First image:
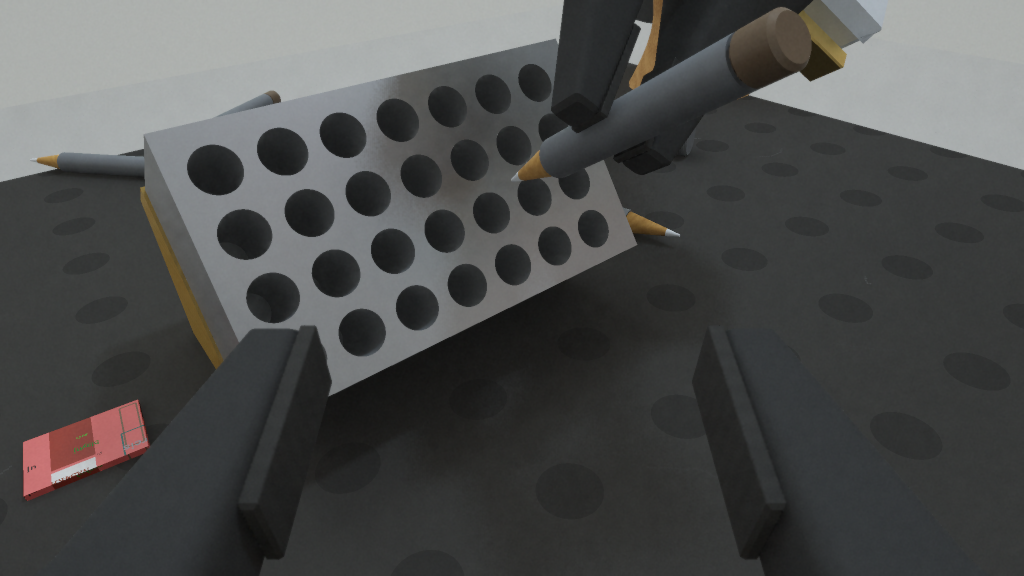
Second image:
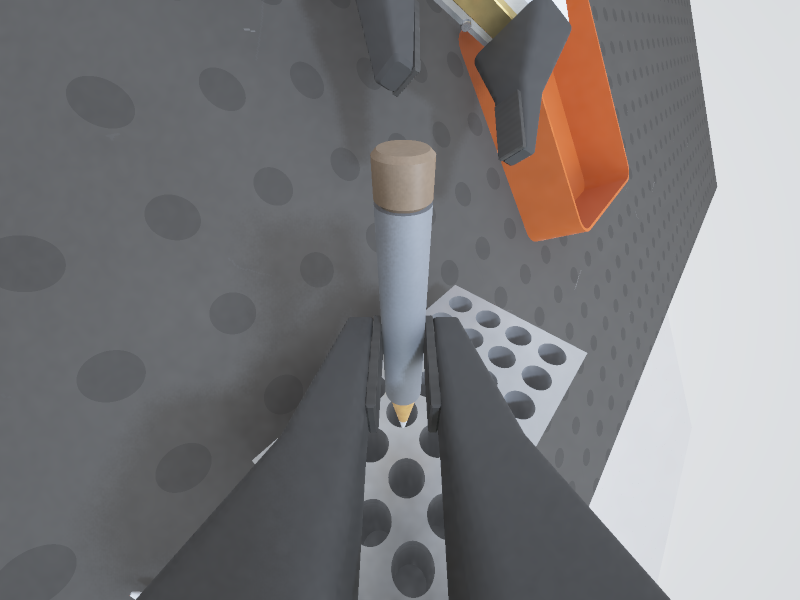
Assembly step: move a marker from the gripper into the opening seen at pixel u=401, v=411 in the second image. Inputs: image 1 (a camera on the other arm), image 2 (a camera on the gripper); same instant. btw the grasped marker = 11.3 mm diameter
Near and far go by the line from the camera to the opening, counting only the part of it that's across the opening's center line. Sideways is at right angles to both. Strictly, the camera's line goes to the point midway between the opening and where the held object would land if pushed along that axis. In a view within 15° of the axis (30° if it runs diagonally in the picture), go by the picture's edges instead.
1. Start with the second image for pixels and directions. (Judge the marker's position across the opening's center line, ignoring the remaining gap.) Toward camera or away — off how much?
9.4 mm toward the camera.
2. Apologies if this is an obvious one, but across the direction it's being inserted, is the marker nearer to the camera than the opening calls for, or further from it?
nearer
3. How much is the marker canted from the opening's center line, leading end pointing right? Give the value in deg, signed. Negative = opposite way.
0
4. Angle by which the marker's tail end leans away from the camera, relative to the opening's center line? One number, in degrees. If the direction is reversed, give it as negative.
1
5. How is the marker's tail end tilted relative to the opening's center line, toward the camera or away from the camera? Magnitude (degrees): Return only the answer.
1° away
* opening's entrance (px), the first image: (491, 212)
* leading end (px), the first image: (512, 180)
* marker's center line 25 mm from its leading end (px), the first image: (558, 157)
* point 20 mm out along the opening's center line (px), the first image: (524, 196)
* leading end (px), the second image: (403, 426)
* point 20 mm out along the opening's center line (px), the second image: (402, 385)
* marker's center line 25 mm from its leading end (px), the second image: (403, 388)
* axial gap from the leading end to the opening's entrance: 7.3 mm
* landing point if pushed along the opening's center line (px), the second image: (403, 435)
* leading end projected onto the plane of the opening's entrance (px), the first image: (501, 186)
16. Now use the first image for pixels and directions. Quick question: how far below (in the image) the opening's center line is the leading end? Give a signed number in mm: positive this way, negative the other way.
-5.8
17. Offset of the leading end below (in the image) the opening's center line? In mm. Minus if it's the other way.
-5.8
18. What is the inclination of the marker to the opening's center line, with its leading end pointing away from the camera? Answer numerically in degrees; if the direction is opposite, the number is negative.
1
